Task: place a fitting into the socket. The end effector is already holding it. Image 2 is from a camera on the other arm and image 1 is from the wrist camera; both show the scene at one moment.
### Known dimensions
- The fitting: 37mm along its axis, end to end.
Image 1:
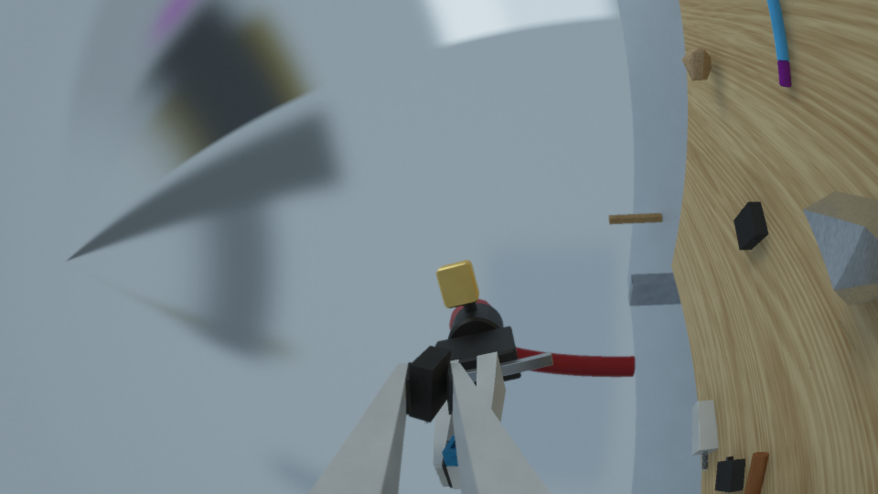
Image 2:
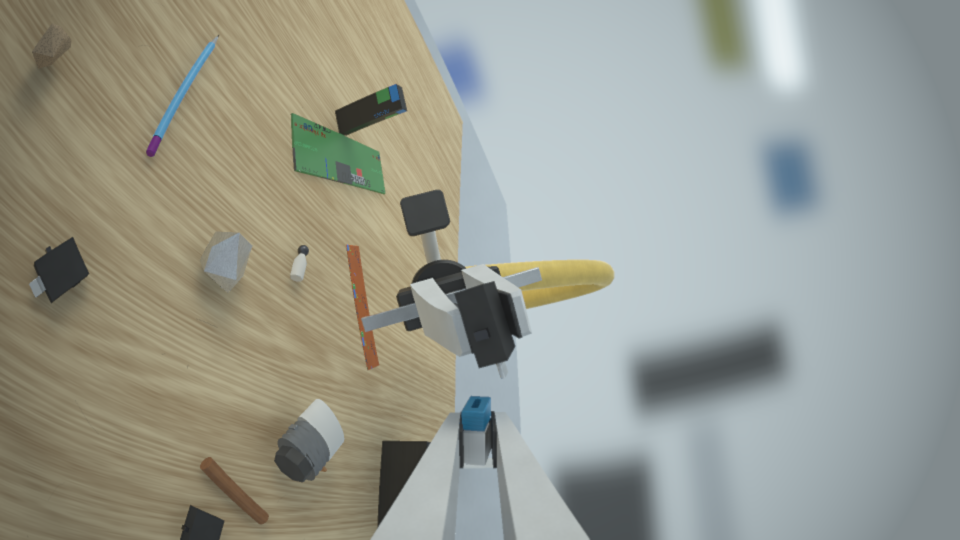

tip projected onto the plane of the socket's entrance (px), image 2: (504, 406)
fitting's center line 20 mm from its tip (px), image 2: (489, 328)
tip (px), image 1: (428, 419)

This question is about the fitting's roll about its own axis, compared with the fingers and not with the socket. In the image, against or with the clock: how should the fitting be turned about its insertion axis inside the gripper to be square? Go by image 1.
against the clock
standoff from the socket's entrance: 14 mm
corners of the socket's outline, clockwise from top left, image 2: (475, 398), (482, 398), (477, 408), (470, 407)
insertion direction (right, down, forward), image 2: [0.02, 1.00, 0.06]
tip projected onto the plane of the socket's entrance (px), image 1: (435, 440)
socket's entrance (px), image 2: (476, 403)
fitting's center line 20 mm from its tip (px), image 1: (430, 387)
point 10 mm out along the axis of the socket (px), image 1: (451, 427)

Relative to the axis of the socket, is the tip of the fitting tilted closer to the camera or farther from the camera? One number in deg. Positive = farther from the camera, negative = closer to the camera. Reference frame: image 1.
+11.1
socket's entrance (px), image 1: (455, 443)
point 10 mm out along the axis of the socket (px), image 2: (476, 381)
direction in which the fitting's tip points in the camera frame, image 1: [-0.04, 0.99, 0.13]

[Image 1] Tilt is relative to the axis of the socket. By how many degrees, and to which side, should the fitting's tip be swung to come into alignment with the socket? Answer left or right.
13.9 degrees, right

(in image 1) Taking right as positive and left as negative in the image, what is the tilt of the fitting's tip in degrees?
-13.9°
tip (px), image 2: (504, 375)

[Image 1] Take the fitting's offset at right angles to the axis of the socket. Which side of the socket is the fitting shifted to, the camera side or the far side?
The far side, 8 mm.

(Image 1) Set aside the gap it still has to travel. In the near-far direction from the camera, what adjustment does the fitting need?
Move it nearer the camera.
